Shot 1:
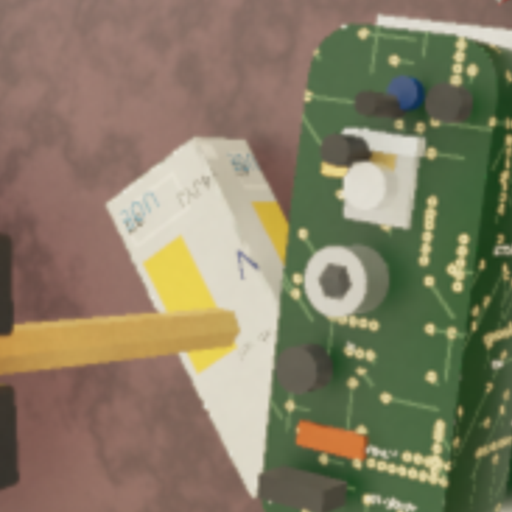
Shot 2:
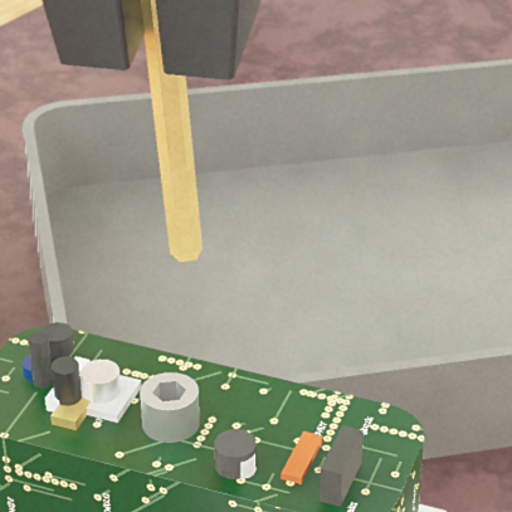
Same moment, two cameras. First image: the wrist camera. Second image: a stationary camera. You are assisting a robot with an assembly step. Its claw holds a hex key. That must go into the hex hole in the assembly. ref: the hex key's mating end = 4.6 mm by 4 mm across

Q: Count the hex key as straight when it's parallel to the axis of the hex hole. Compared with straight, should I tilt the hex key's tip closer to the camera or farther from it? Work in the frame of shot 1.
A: Farther from the camera.
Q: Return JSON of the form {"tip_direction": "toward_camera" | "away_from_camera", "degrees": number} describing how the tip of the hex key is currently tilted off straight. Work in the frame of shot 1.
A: {"tip_direction": "toward_camera", "degrees": 8}
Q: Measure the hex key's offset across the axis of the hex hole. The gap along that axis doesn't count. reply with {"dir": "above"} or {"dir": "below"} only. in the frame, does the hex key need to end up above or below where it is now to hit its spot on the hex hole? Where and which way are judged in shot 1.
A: {"dir": "above"}
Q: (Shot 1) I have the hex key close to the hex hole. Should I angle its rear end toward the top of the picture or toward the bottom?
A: Bottom
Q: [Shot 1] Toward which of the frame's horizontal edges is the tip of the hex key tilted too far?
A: Toward the bottom edge
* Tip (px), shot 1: (226, 326)
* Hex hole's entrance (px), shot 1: (335, 281)
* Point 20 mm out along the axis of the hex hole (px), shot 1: (251, 292)
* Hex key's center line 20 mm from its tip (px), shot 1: (97, 340)
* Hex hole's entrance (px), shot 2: (169, 391)
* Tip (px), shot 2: (186, 252)
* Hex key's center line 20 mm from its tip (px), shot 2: (174, 144)
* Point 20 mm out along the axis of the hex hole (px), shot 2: (163, 286)
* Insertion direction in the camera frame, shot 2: [-0.04, 0.79, 0.62]
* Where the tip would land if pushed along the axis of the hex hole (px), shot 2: (192, 392)
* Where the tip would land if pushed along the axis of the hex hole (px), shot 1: (338, 309)
